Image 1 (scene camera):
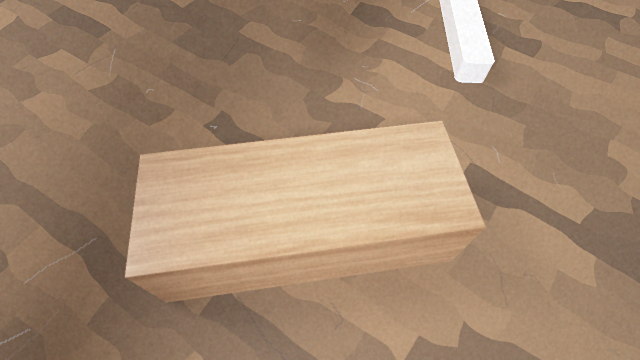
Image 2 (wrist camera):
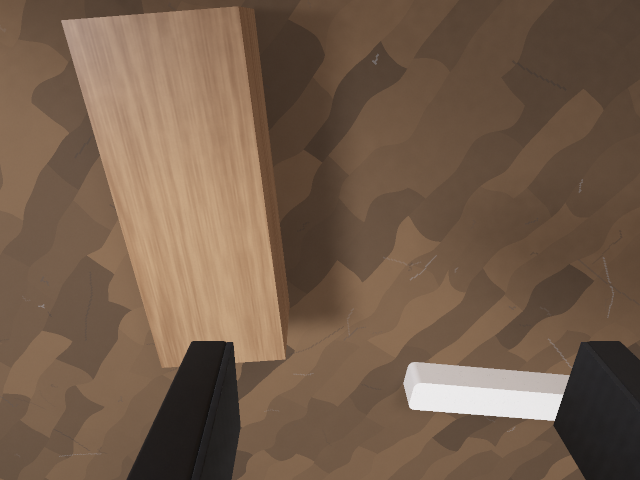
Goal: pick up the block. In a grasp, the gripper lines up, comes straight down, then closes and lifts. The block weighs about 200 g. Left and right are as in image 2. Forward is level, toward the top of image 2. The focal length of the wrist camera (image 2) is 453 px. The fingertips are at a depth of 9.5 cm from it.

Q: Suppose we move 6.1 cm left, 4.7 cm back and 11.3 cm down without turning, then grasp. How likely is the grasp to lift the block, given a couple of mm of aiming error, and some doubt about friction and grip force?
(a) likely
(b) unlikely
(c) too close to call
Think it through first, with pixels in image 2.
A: Open fingertips: (150, 289) and (296, 289)
Their height above the table: 1.5 cm
Way in: clear.
The fingers overlap it by 2.7 cm from their tips.
Width at the pads: 5.6 cm
Once gripped, the pads press on it about 5° from head-on.
Weight: about 200 g
Center of mass: (205, 199), 4.8 cm horizontally from the middle of where it's gripped
The pads can hold that.
Answer: a
